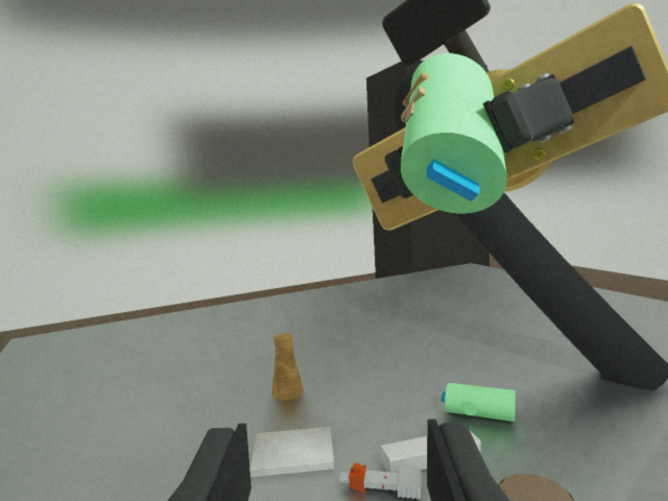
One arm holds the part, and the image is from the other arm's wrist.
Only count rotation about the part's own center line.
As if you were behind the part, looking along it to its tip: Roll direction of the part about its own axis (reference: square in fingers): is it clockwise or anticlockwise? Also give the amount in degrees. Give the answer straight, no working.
Clockwise, 27.7°
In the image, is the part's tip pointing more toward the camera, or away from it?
Toward
